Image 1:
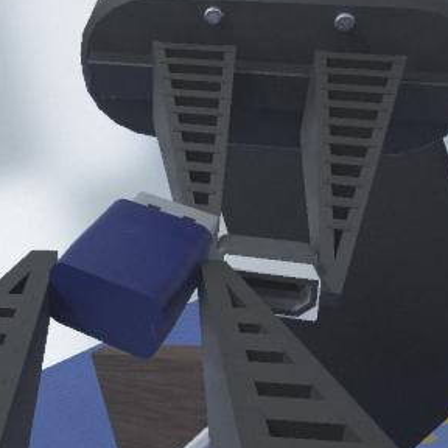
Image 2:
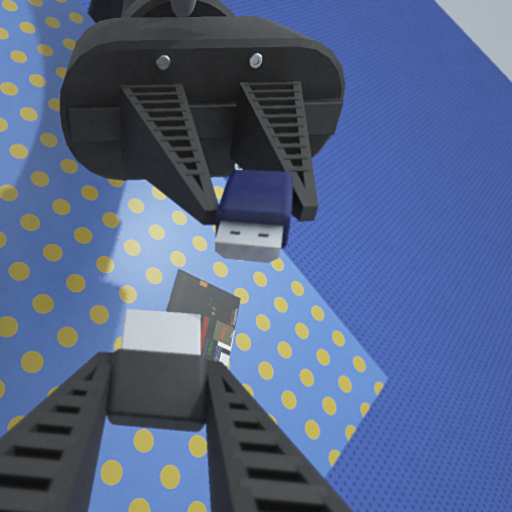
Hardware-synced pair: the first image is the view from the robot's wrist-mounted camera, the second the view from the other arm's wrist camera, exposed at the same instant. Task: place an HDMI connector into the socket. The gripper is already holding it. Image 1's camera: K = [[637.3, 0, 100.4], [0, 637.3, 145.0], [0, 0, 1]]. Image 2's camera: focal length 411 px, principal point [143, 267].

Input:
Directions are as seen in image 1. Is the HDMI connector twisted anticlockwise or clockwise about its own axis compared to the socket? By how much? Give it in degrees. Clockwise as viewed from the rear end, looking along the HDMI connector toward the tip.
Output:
Clockwise, 9°

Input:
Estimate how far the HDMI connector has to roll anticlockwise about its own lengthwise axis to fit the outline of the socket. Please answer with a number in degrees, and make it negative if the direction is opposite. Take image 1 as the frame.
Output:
9

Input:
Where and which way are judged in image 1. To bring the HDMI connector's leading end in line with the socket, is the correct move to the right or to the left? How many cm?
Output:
Right, 1.62 cm

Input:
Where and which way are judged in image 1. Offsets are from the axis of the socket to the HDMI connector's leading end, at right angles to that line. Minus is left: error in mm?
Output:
-16.2 mm

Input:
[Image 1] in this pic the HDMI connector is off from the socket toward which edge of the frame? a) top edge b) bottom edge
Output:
a

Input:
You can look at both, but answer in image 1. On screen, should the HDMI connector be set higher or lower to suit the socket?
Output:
lower

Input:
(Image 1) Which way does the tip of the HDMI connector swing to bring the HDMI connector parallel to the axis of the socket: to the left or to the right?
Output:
Left

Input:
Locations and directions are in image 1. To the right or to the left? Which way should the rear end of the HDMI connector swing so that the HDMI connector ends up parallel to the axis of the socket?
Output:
Right

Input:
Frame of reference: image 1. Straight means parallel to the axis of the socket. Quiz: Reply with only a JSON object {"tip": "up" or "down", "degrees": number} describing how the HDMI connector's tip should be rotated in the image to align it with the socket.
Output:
{"tip": "down", "degrees": 16}

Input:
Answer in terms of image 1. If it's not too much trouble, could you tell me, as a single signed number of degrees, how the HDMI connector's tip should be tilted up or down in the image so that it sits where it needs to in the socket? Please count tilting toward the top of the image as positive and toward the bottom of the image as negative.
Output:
-16°
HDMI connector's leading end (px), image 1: [177, 214]
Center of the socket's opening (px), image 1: [269, 293]
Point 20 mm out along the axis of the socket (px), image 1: [276, 331]
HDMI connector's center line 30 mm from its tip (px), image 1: [103, 308]
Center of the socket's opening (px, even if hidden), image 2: [162, 319]
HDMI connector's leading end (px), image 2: [246, 253]
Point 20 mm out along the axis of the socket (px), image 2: [166, 250]
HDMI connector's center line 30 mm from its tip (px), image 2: [259, 188]
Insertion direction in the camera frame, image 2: [-0.08, 0.84, -0.53]
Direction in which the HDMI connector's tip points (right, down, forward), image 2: [-0.30, 0.62, -0.73]
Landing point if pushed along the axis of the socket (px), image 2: [248, 294]
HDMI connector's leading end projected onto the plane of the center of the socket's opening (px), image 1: [181, 204]

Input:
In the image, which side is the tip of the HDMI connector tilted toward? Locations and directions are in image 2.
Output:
Left

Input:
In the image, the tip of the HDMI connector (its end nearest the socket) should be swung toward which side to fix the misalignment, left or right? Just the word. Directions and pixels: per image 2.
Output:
right
